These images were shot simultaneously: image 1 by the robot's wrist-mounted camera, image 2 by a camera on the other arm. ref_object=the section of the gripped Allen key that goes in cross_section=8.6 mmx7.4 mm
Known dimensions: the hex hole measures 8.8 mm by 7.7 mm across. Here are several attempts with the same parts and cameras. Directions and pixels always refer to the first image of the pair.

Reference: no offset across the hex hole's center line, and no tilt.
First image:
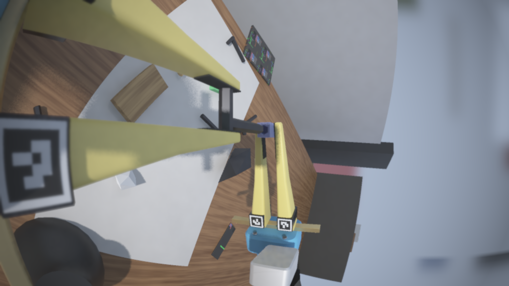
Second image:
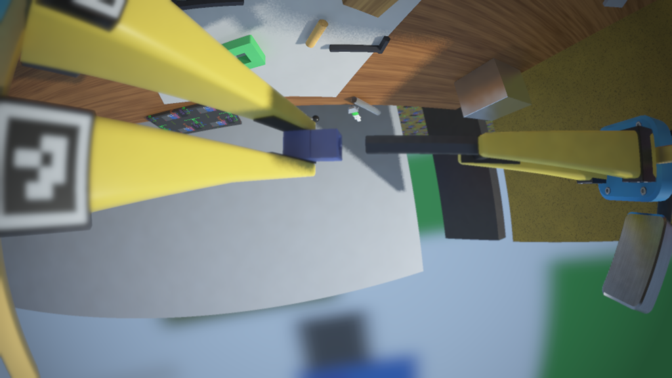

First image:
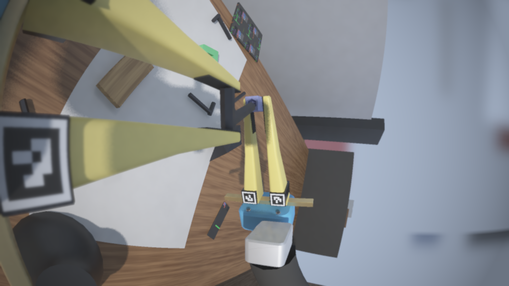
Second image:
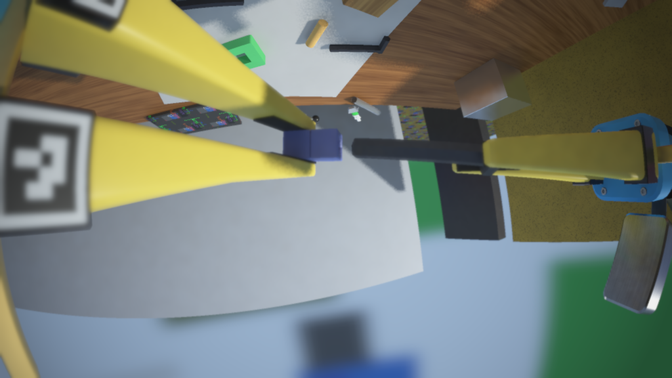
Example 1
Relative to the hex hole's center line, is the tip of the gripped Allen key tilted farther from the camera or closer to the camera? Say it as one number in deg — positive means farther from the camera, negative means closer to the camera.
7.6

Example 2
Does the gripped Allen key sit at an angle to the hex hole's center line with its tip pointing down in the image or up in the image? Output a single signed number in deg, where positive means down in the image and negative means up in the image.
-10.9

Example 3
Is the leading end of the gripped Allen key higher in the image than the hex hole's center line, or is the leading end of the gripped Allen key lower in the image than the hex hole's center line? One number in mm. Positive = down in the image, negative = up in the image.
2.7

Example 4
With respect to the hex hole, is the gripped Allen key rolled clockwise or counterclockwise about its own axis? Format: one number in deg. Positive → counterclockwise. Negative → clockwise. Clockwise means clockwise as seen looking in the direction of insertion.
-6.9

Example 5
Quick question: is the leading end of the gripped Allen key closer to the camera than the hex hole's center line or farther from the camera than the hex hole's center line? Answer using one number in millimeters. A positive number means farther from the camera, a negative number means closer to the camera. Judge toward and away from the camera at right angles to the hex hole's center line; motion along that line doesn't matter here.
-2.4
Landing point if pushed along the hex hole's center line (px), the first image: (253, 106)
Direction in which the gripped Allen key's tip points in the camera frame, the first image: [0.22, -0.33, 0.92]
